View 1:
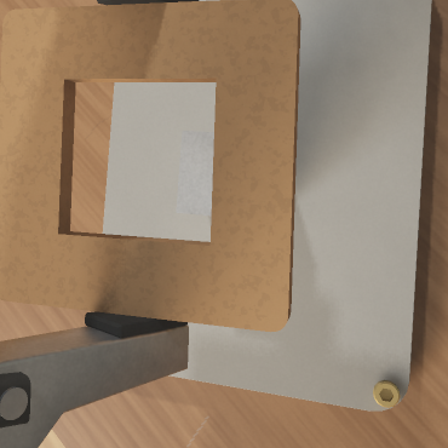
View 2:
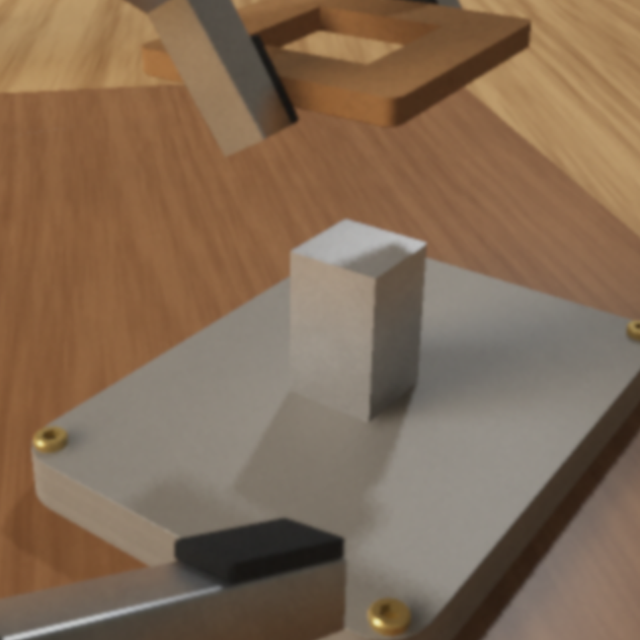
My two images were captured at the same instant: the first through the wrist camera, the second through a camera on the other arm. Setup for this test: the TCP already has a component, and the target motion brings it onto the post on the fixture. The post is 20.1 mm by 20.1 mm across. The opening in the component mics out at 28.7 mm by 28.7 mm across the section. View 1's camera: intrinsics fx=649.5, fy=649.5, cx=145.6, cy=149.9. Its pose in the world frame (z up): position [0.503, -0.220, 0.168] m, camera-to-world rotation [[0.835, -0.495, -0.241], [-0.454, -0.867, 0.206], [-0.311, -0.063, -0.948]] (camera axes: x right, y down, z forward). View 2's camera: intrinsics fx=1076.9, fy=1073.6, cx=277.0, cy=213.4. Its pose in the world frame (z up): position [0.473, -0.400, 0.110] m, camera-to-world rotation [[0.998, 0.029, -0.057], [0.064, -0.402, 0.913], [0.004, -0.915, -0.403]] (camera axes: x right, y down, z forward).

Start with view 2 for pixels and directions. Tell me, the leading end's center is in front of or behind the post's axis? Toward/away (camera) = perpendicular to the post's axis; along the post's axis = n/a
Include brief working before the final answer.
Leading end at (341, 59), post at (359, 247)
Gap along the axis ≈ 38.1 mm
Pushed straight on, it lands at (336, 236)
Its miss has a component of 9.5 px away from the viewer
Scale that way ≈ 2.06 px/mm
Offset = 9.5 / 2.06 = 4.6 mm
So: behind
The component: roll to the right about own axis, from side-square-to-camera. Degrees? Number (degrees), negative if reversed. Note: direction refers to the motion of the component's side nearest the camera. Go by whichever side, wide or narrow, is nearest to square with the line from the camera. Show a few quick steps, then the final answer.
Across its leading end, its midline runs from (227, 38) to (472, 83)
Square to the camera, that would run from (198, 59) to (486, 58)
So it's rolled about 32° to the left
So: -32
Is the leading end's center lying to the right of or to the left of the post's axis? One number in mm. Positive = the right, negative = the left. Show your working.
Leading end at (341, 59), post at (359, 247)
Gap along the axis ≈ 38.1 mm
Pushed straight on, it lands at (336, 236)
Its miss has a component of 23.7 px to the left
Scale that way ≈ 4.86 px/mm
Offset = 23.7 / 4.86 = 4.9 mm
So: -4.9
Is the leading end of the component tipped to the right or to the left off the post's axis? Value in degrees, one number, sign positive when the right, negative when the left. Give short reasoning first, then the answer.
Leading end at (341, 59)
10 mm back along its center line: (341, 8)
If it were straight, that would be at (342, 8)
The difference has a component of 1.1 px to the left
At about 5.27 px/mm, that's 1.1 / 5.27 = 0.2 mm
Its back end leans asin(0.2 / 10) = 1° that way, so its leading end points to the right
So: +1
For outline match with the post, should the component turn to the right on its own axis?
no
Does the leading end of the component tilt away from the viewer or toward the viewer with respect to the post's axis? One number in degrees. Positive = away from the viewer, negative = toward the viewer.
+2
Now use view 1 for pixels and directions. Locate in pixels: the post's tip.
(219, 174)
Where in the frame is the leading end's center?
(143, 159)
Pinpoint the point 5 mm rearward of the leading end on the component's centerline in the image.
(134, 159)
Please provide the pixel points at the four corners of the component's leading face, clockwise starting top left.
(16, 15), (301, 4), (290, 326), (6, 294)
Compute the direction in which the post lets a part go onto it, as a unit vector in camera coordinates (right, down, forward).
[0.31, 0.06, 0.95]
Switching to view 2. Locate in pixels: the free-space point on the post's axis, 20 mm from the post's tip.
(363, 155)
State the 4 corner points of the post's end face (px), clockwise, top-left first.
(290, 251), (345, 219), (427, 243), (375, 278)
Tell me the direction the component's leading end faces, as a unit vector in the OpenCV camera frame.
[0.02, 0.90, 0.43]
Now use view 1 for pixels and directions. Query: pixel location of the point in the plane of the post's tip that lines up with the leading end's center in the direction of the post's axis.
(193, 167)
